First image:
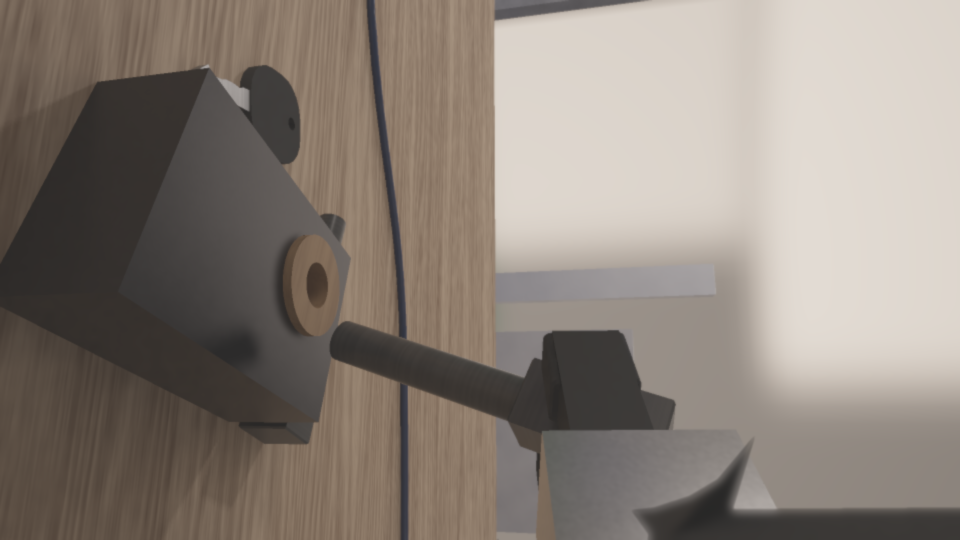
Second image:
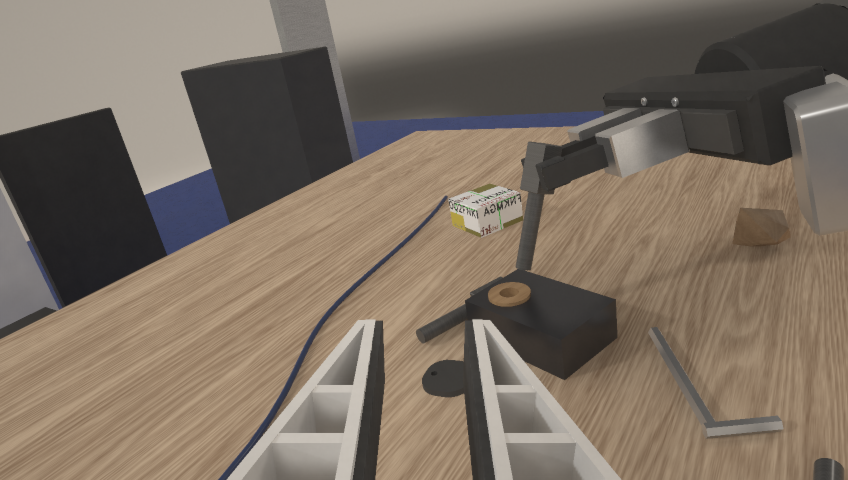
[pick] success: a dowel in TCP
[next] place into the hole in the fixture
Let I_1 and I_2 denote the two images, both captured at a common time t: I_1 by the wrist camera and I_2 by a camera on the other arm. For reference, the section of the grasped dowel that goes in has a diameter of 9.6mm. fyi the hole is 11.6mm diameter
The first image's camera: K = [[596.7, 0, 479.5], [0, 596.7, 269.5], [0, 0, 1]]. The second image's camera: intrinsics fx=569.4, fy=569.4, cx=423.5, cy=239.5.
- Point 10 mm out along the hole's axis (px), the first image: (354, 283)
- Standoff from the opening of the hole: 9.4 mm
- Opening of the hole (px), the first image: (317, 285)
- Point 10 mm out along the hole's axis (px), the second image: (507, 277)
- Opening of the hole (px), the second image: (509, 292)

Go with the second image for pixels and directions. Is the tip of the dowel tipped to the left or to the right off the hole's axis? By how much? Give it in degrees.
Left, 16°

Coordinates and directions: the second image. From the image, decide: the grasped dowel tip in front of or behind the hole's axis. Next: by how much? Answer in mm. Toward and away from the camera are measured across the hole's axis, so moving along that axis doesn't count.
Behind, 11.0 mm

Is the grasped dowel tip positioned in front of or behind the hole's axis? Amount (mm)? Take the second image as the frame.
Behind, 11.0 mm
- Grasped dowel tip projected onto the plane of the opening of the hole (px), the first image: (306, 341)
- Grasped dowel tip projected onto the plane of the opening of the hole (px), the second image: (524, 281)

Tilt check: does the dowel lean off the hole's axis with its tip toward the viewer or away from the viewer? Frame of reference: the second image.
Toward
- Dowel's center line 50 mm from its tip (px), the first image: (539, 407)
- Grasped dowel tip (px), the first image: (342, 340)
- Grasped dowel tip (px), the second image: (523, 268)
